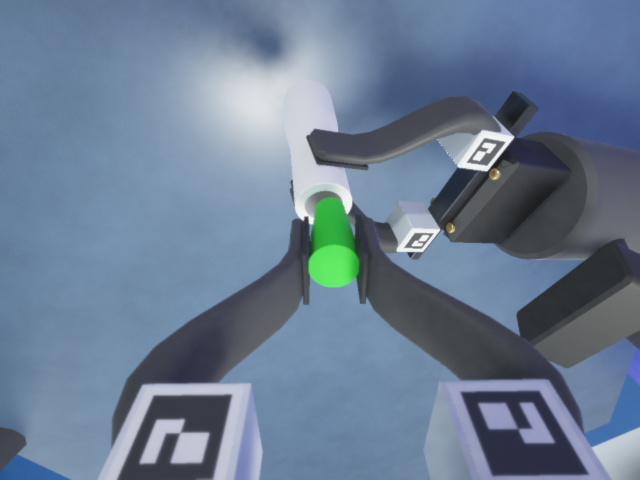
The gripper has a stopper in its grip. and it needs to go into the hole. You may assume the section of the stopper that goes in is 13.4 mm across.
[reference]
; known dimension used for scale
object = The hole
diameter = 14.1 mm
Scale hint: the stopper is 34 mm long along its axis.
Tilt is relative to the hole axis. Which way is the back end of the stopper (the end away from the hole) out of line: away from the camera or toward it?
Toward it

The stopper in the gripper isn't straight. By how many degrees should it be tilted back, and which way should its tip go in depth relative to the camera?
17.2°, tip toward the camera

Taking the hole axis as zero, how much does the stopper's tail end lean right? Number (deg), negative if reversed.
-2.9

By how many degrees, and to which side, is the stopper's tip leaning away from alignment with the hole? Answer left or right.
2.9 degrees, right
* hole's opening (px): (323, 205)
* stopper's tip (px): (330, 211)
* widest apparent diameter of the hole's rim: 39 px
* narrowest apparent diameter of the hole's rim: 28 px
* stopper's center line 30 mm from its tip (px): (333, 258)
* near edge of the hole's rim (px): (321, 191)
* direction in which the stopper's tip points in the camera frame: [-0.01, -0.52, 0.86]
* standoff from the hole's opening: 0.3 cm
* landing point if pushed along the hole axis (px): (329, 205)
